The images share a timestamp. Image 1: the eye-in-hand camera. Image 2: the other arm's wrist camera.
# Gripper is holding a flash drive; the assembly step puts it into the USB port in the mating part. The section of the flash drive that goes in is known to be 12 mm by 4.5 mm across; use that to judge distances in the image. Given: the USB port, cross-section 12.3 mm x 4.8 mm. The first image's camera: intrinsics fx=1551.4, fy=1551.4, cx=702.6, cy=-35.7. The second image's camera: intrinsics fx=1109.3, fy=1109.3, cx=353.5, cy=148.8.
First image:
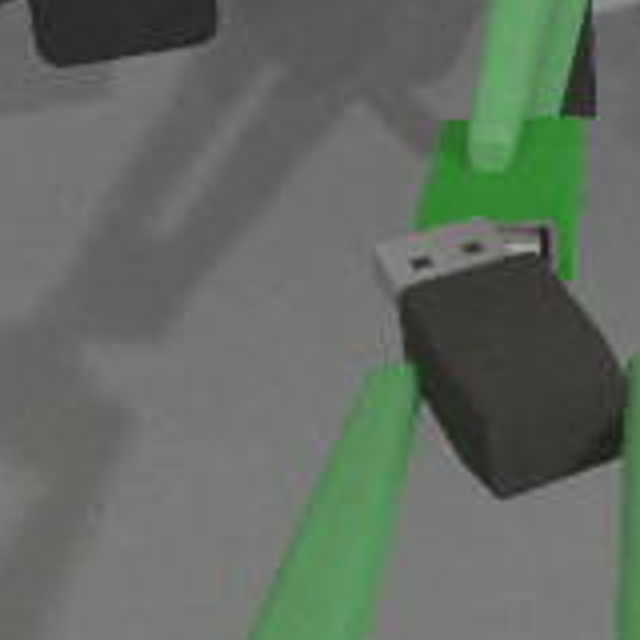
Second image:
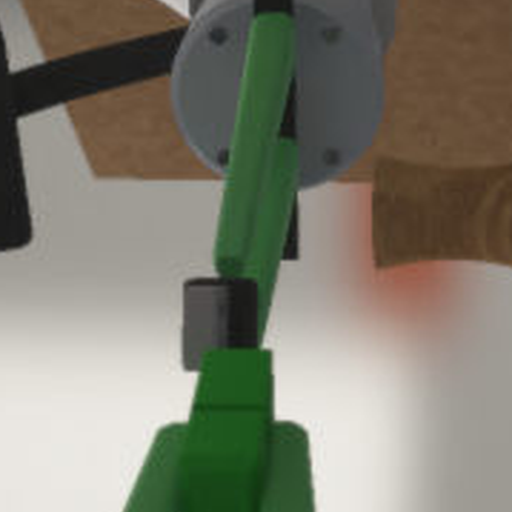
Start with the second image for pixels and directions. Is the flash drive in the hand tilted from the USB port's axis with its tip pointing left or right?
Left
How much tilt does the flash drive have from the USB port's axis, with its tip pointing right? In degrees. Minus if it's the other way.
-8
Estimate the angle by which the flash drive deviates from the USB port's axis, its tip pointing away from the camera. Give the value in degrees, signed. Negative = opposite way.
-26
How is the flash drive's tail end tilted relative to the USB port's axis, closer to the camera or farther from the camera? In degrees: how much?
Farther, 26°
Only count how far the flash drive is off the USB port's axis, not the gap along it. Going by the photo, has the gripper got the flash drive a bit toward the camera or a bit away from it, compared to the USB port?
A bit toward the camera, 3 mm.
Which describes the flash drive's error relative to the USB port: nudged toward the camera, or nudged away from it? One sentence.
It's nudged toward the camera.
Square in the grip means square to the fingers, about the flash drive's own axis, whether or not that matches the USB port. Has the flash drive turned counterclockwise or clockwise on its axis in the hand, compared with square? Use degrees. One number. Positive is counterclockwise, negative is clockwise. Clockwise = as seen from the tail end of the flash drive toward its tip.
-1
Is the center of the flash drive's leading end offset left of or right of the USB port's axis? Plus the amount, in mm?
Left, 8 mm
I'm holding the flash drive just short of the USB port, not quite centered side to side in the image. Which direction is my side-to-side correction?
Rightward.
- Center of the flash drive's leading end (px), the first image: (429, 247)
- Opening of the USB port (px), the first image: (494, 246)
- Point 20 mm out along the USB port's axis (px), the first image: (473, 352)
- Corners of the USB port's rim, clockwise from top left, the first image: (436, 229), (549, 226), (551, 264), (440, 267)
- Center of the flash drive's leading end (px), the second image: (199, 329)
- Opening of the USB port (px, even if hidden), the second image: (240, 402)
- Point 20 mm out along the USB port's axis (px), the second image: (252, 327)
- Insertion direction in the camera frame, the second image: [0.00, 0.36, -0.93]
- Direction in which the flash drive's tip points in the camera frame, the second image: [-0.03, -0.11, -0.99]
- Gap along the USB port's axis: 11 mm
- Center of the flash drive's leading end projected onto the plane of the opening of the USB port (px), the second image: (189, 370)
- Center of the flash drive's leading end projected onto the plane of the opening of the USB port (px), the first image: (444, 195)
